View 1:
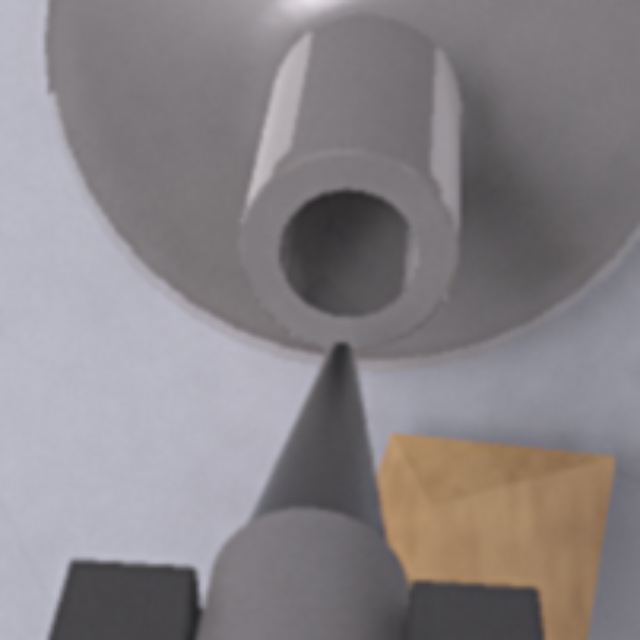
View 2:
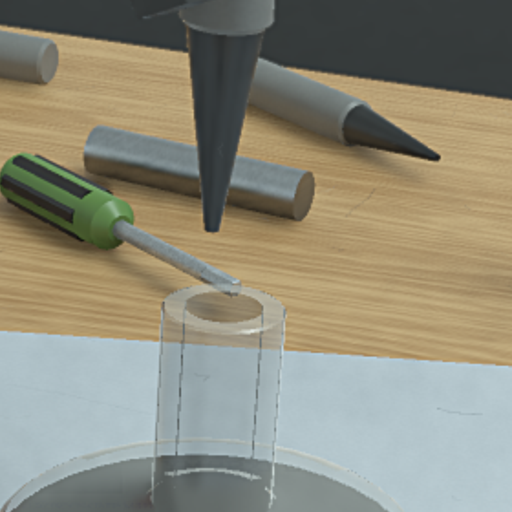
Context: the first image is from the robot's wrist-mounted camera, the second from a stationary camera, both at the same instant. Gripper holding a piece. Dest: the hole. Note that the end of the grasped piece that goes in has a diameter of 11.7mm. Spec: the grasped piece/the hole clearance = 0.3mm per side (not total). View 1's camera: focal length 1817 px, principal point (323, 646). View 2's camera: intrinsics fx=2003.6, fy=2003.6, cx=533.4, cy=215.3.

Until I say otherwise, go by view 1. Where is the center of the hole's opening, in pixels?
(348, 254)
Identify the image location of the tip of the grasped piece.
(341, 354)
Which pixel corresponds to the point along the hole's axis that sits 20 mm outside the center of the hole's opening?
(334, 367)
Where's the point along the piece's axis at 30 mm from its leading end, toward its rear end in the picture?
(313, 561)
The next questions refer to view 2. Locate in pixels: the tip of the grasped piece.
(211, 230)
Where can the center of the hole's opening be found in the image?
(224, 306)
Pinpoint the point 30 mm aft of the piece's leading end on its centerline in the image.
(224, 42)
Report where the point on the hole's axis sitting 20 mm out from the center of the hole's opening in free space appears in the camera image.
(232, 186)
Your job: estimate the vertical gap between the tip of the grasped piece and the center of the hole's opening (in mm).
12 mm
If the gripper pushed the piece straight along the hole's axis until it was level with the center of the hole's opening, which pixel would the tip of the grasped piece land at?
(207, 300)
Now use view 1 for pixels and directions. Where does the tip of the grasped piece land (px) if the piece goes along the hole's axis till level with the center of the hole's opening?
(349, 289)
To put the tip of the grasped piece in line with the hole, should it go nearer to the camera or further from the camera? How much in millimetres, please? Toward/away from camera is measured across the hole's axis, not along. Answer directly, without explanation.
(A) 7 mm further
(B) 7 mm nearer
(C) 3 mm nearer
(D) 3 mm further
C
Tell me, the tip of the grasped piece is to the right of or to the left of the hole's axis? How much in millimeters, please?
0 mm
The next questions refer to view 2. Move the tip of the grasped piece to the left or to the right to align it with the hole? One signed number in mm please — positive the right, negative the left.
3
